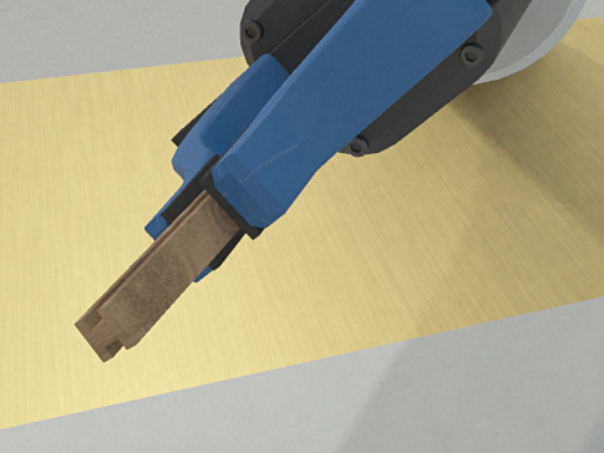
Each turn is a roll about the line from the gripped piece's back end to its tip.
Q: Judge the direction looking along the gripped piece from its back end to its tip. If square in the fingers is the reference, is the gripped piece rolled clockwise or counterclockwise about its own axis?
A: counterclockwise
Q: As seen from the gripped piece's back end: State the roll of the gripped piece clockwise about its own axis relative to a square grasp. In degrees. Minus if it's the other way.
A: -7
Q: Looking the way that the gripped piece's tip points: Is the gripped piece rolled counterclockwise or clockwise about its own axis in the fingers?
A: counterclockwise
